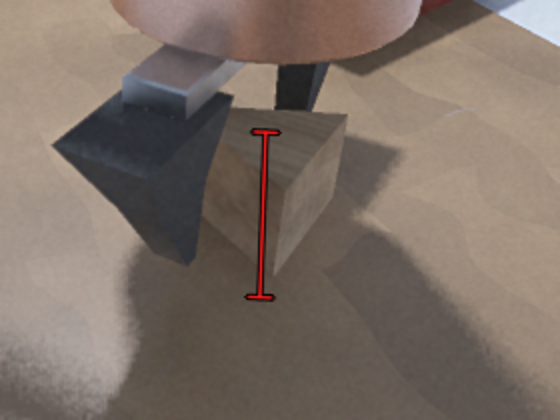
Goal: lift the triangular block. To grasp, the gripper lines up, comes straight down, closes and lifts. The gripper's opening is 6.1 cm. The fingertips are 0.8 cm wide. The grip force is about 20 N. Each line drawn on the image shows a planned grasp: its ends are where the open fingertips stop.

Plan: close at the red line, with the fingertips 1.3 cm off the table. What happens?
It's held firmly, and lifts cleanly.
